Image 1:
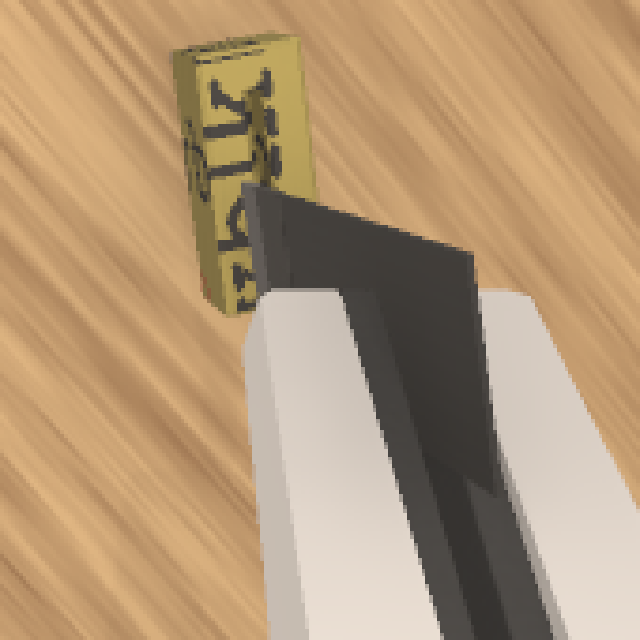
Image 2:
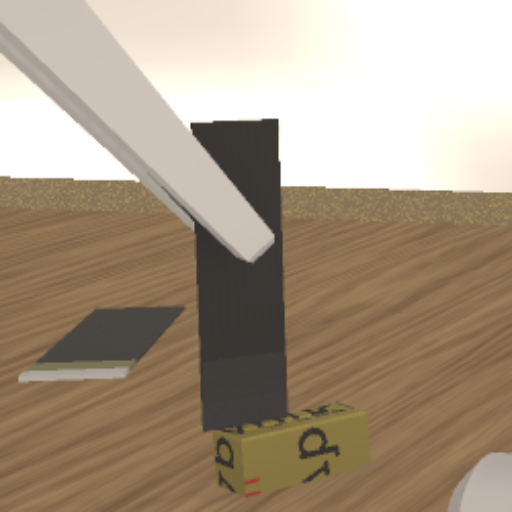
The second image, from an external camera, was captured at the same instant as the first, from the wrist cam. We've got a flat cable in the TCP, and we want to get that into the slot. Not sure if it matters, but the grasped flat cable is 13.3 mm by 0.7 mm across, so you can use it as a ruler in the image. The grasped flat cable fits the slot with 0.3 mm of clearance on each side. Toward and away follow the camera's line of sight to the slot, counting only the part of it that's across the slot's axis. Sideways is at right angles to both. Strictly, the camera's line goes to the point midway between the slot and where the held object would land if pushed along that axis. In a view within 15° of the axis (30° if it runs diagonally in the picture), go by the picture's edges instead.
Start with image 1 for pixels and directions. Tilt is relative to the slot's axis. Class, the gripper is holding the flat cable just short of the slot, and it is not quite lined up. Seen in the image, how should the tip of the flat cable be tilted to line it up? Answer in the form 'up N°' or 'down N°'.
up 2°
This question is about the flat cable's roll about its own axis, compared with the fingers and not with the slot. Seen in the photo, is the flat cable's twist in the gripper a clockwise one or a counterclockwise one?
It's a counterclockwise twist.
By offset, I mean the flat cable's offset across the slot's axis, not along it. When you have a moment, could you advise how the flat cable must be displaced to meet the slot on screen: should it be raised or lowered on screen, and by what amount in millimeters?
Raised, 5.9 mm
